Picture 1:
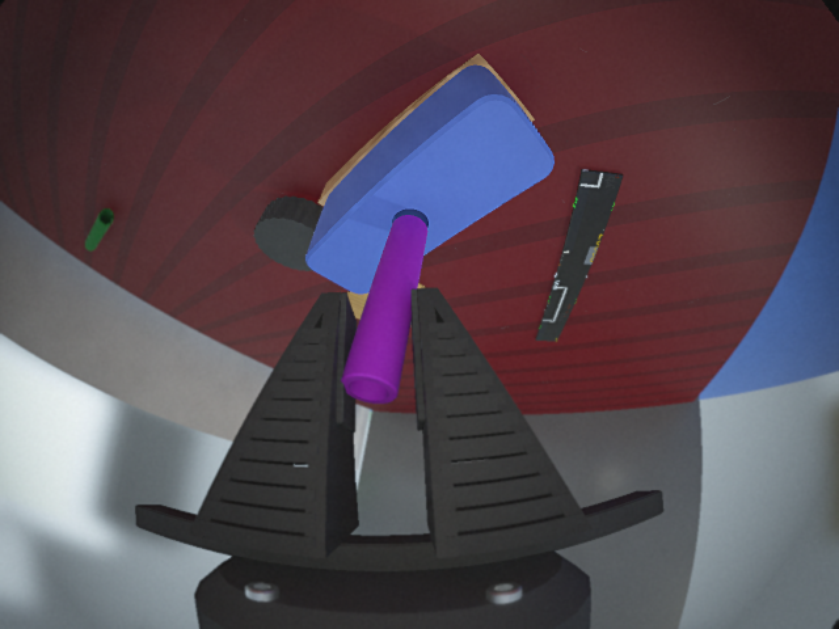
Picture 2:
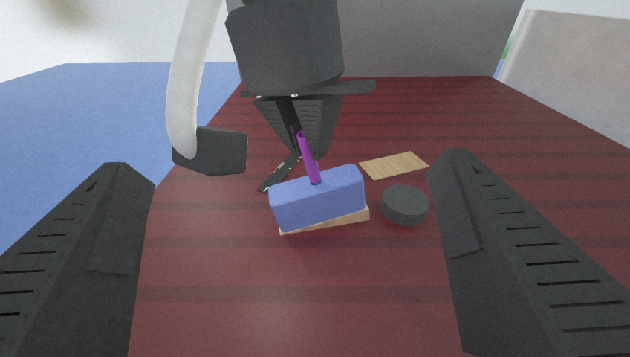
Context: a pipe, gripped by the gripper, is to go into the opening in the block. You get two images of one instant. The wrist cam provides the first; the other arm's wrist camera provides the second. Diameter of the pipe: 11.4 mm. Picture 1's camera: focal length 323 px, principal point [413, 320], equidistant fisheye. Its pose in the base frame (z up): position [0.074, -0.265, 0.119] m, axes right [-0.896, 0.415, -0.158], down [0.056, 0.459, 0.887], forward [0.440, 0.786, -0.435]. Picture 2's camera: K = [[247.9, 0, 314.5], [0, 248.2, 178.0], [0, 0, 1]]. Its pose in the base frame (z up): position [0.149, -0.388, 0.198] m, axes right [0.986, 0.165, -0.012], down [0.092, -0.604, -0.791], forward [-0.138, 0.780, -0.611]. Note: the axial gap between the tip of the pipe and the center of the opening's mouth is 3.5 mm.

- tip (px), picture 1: [409, 230]
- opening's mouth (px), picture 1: [410, 223]
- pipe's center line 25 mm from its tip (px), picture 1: [395, 283]
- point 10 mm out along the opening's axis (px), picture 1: [408, 244]
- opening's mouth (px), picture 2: [315, 181]
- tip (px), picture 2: [315, 178]
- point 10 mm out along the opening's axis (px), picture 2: [314, 173]
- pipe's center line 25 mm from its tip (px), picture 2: [310, 160]
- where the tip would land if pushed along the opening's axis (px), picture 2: [316, 181]
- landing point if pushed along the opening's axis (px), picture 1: [410, 223]
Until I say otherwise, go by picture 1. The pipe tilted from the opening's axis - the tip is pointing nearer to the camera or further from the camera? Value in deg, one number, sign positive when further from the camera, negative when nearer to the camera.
+8
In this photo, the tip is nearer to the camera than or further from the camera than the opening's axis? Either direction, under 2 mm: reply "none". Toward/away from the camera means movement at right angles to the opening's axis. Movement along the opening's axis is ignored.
none
